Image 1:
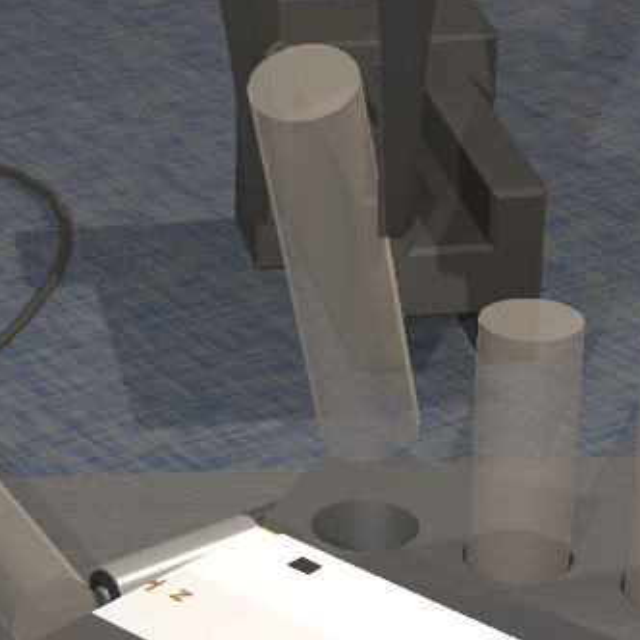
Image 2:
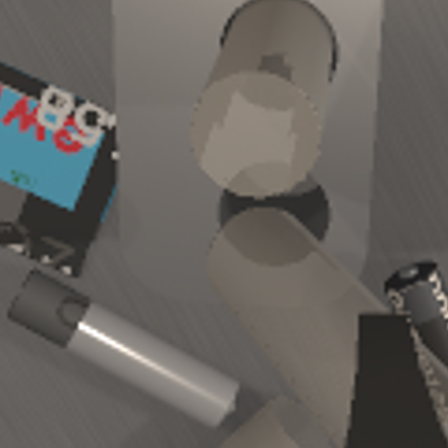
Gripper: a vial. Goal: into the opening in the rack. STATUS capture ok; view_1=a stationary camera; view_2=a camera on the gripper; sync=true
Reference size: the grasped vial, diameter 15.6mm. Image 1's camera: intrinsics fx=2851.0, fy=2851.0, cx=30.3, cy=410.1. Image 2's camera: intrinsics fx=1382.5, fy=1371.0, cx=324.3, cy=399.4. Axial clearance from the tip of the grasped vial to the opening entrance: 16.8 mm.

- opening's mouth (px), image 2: (274, 214)
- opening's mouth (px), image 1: (365, 525)
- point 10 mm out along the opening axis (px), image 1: (366, 469)
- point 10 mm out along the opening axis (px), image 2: (269, 238)
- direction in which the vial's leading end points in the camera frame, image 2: [-0.37, -0.46, 0.80]
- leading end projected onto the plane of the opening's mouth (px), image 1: (367, 521)
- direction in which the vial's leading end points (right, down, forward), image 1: [0.21, 0.65, 0.73]
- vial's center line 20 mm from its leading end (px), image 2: (307, 312)
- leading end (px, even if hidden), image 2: (256, 255)
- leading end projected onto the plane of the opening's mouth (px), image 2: (265, 214)

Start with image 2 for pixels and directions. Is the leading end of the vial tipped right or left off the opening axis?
left

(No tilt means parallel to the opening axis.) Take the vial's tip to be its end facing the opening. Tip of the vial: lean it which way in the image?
Right
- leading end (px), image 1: (370, 427)

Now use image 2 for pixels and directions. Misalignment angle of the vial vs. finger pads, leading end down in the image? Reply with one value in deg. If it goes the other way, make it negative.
0
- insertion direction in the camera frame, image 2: [0.04, -0.47, 0.88]
